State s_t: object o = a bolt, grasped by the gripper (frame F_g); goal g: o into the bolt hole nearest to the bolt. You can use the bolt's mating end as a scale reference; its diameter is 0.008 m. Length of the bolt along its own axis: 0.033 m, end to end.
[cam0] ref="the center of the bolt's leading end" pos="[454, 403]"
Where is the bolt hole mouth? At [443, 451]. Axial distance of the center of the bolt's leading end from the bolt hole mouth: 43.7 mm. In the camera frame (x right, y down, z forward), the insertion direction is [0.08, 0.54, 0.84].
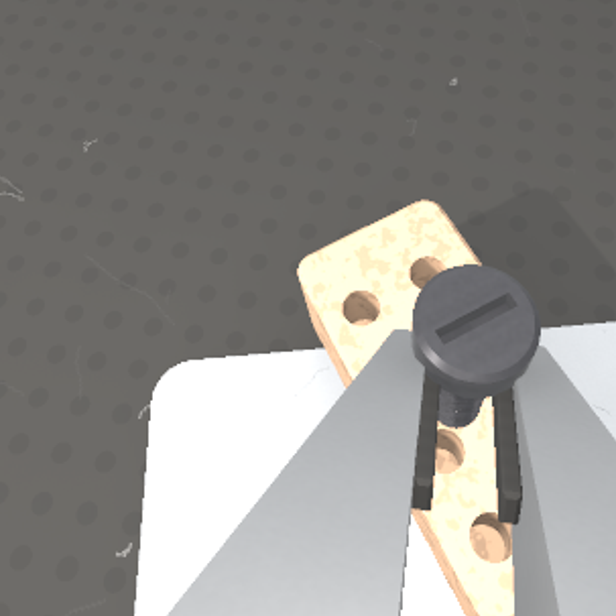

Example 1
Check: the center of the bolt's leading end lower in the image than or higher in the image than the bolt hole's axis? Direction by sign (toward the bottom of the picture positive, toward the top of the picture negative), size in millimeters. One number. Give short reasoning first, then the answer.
Bottom at [454, 403], bolt hole at [443, 451]
Gap along the axis ≈ 43.7 mm
Pushed straight in, it lands at [442, 462]
Its miss has a component of 10.9 px toward the bottom of the picture
Scale that way ≈ 5.04 px/mm
Offset = 10.9 / 5.04 = 2.2 mm
Answer: 2.2
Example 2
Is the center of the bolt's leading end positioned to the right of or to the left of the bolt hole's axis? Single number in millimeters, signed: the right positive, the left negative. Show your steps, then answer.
Bottom at [454, 403], bolt hole at [443, 451]
Gap along the axis ≈ 43.7 mm
Pushed straight in, it lands at [442, 462]
Its miss has a component of 1.5 px to the left
Scale that way ≈ 4.81 px/mm
Offset = 1.5 / 4.81 = 0.3 mm
Answer: -0.3
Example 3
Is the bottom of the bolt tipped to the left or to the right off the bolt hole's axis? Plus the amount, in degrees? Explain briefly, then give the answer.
Bottom at [454, 403]
30 mm back along its center line: [474, 327]
If it were straight, that would be at [468, 335]
The difference has a component of 6.3 px to the right
At about 8.29 px/mm, that's 6.3 / 8.29 = 0.8 mm
Its tail end leans asin(0.8 / 30) = 2° that way, so its bottom points to the left
Answer: Left, 2°
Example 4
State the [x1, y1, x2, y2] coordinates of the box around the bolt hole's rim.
[421, 429, 465, 474]
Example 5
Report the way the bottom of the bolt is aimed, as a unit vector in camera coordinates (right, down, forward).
[0.05, 0.57, 0.82]
